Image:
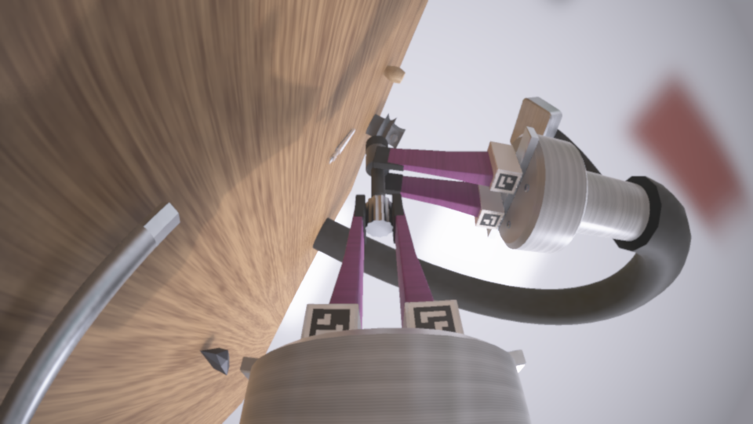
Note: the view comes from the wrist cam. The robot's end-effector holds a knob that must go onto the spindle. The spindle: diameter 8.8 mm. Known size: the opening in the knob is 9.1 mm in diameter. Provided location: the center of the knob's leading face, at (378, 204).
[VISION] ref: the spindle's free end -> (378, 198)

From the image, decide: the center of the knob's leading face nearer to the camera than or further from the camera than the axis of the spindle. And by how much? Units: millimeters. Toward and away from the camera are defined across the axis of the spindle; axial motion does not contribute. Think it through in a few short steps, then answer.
Leading end at (378, 204), spindle at (378, 198)
Gap along the axis ≈ 14.8 mm
Pushed straight on, it lands at (378, 185)
Its miss has a component of 13.0 px nearer to the camera
Scale that way ≈ 1.22 px/mm
Offset = 13.0 / 1.22 = 10.7 mm
Final answer: nearer, 10.7 mm

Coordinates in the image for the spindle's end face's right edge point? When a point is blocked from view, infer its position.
(383, 198)

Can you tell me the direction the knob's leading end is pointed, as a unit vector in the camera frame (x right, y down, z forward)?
[-0.01, -0.74, 0.67]

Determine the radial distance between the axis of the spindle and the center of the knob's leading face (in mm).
10.7 mm
